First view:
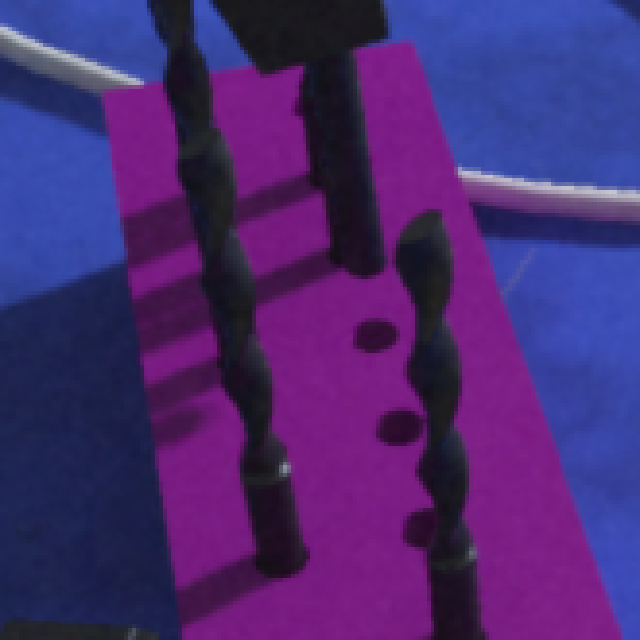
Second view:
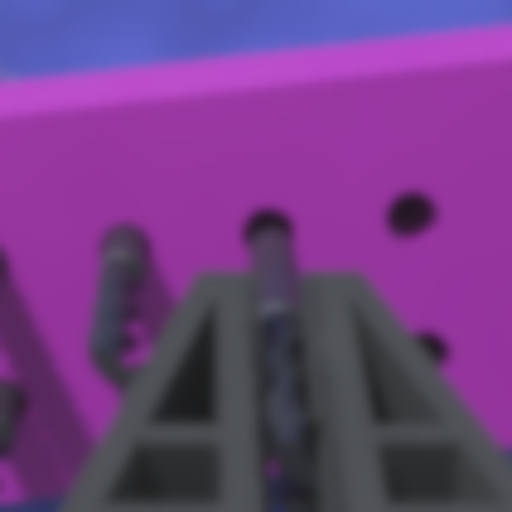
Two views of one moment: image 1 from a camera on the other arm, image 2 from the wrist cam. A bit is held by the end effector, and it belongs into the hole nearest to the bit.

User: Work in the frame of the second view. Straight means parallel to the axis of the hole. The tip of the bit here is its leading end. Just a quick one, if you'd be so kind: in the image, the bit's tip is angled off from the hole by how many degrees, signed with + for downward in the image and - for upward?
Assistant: -2°
